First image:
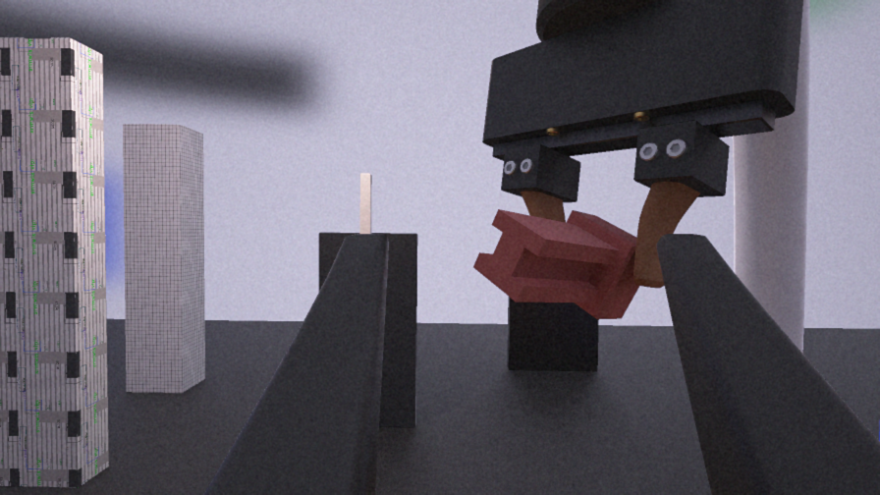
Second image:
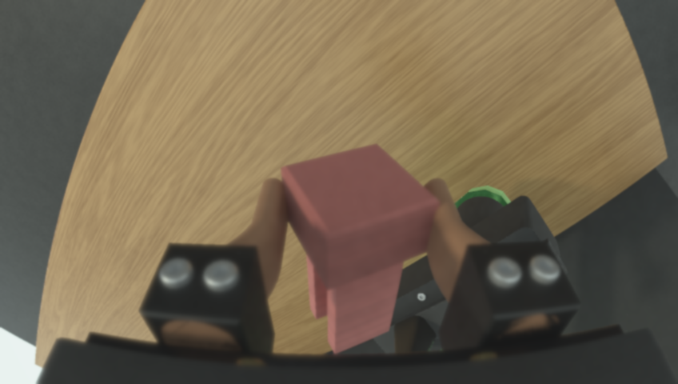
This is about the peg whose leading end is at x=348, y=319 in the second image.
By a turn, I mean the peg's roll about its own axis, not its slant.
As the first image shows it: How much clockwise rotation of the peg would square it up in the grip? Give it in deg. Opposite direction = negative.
-25.6
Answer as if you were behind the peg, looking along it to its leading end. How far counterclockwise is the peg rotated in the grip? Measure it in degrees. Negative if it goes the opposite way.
+25.6
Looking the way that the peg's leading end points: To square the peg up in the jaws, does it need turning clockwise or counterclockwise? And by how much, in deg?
25.6° clockwise
